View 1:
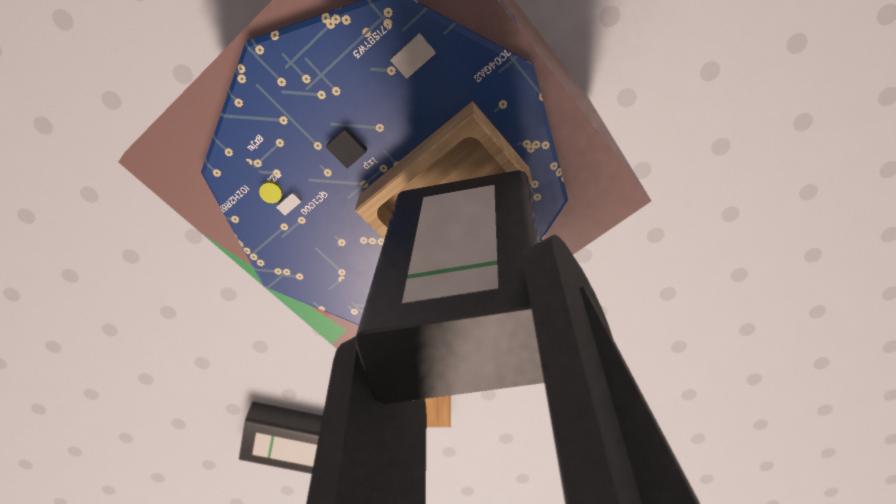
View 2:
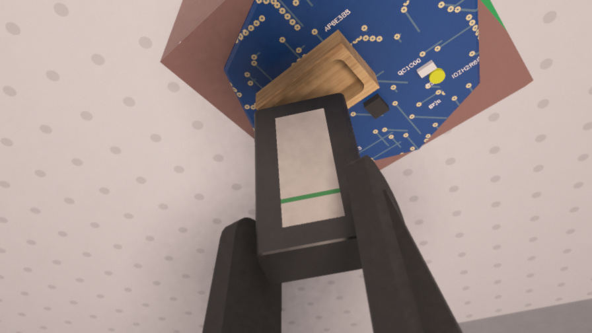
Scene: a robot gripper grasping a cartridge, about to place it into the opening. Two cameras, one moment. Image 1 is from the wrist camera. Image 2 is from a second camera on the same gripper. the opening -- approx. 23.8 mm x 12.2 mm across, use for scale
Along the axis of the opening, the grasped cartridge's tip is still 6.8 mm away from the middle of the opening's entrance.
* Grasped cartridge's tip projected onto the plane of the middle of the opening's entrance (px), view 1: (465, 192)
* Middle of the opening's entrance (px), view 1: (442, 197)
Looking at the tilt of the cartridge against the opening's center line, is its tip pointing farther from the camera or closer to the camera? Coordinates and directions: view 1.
Farther
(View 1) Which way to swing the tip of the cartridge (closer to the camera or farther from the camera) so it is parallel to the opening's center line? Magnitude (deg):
2 degrees closer
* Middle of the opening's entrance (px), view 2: (316, 99)
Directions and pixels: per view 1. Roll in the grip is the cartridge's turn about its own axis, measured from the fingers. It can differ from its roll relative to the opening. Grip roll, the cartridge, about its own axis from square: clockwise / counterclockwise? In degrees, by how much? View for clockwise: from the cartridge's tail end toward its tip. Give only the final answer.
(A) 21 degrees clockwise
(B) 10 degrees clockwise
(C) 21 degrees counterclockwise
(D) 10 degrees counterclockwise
A
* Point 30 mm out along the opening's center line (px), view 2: (327, 180)
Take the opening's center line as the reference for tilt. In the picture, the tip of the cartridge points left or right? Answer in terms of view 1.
right
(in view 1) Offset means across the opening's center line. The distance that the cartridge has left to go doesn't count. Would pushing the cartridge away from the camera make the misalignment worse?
No
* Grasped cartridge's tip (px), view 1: (465, 209)
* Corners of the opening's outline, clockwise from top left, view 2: (267, 109), (339, 55), (367, 87), (297, 136)
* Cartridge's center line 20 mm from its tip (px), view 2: (309, 175)
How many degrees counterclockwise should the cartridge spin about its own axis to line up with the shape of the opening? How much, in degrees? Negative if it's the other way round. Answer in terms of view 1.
29
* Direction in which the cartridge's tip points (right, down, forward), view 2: [-0.08, -0.71, 0.70]
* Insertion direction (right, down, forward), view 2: [-0.04, -0.69, 0.72]
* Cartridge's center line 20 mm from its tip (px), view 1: (462, 265)
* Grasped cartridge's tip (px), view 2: (302, 117)
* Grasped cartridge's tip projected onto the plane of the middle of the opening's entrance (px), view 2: (300, 102)
